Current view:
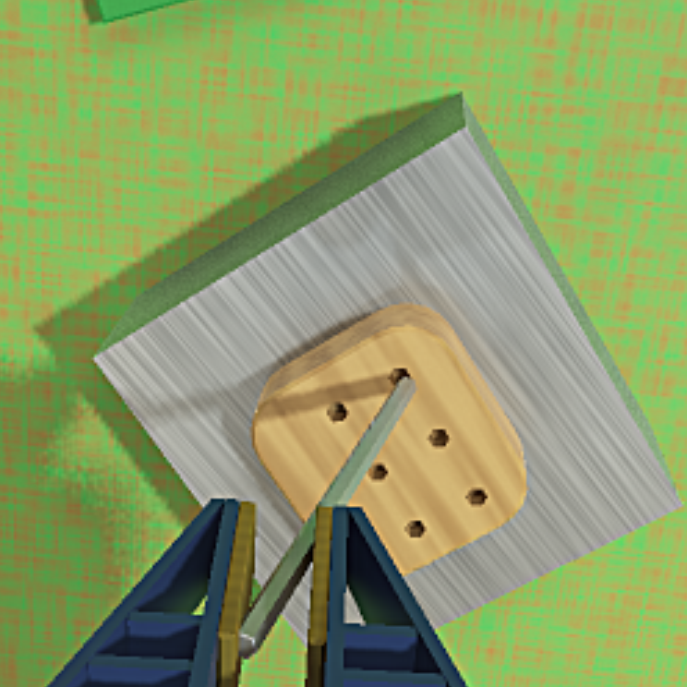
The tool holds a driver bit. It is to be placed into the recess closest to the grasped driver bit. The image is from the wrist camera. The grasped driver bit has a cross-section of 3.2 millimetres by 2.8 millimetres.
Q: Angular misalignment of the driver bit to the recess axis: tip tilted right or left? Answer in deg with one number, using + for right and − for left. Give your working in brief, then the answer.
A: Tip at [407, 385]
50 mm back along its center line: [317, 527]
If it were straight, that would be at [400, 536]
The difference has a component of 83.0 px left
At about 8.46 px/mm, that's 83.0 / 8.46 = 9.8 mm
Its tail end leans asin(9.8 / 50) = 11° that way, so its tip points right
Answer: 11
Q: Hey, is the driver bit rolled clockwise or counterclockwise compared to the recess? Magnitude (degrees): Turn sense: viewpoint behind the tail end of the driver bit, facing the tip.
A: Unclear from this view: somewhere between 23 degrees clockwise and 11 degrees counterclockwise. I'd look again from closer, or from another side.
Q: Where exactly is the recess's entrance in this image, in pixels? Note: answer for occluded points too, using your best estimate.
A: [399, 377]
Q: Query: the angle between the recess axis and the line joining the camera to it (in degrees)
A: 20 degrees
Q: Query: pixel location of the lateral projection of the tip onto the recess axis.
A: [399, 384]
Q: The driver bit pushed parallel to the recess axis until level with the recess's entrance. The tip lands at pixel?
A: [407, 378]
